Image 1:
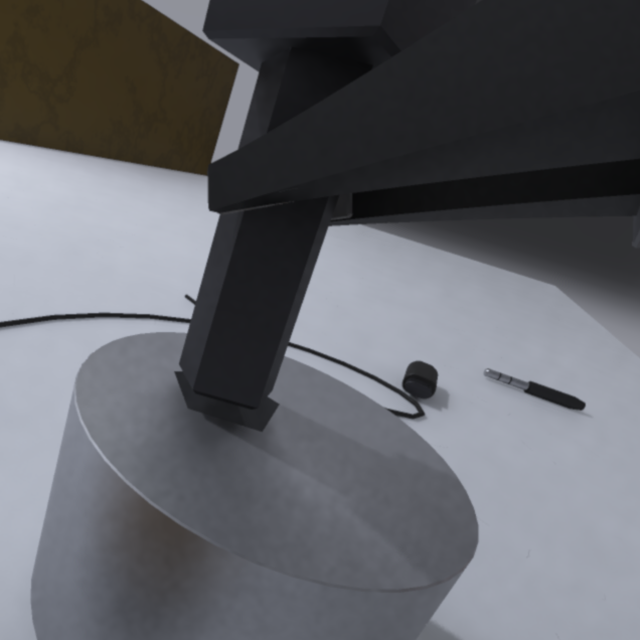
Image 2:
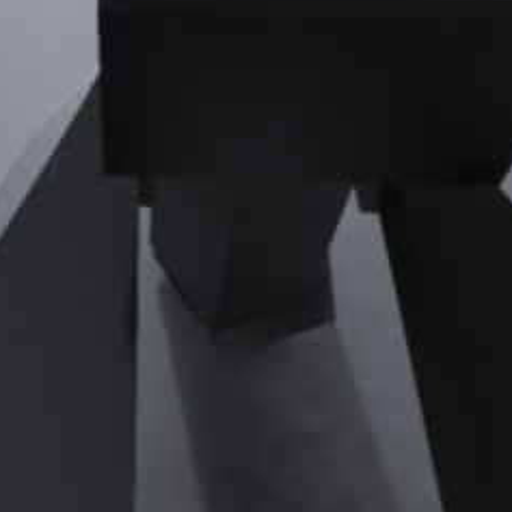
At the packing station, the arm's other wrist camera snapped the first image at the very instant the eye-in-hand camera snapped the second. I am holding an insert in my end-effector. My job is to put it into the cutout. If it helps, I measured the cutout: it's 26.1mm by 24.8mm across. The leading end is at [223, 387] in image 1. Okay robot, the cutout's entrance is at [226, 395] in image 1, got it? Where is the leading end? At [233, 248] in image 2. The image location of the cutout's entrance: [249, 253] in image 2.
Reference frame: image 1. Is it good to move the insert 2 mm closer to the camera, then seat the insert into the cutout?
Not yet. That move goes the wrong way. Tilt the insert's top 2° right and 5° closer to the camera, pivoting on its leading end. Shift the insert 2 mm farther from the camera. Then push it straight in.
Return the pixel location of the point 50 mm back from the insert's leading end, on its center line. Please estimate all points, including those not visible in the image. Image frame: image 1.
[295, 156]
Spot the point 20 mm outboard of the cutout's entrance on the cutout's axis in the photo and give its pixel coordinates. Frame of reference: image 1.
[254, 316]
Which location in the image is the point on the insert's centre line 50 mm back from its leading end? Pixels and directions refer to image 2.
[267, 81]
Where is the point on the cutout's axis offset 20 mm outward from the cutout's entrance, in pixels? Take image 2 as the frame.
[254, 212]
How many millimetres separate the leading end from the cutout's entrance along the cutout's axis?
3 mm
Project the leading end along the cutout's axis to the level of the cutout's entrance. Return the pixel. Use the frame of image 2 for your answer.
[233, 253]
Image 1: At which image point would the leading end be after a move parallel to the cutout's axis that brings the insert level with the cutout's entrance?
[220, 397]
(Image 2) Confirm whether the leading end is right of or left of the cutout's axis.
left
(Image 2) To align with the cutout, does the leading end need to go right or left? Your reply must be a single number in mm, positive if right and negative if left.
+2
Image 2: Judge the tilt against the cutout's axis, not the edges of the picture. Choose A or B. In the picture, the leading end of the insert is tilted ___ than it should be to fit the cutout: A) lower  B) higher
A
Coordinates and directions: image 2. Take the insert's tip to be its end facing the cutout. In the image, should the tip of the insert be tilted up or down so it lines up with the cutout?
up
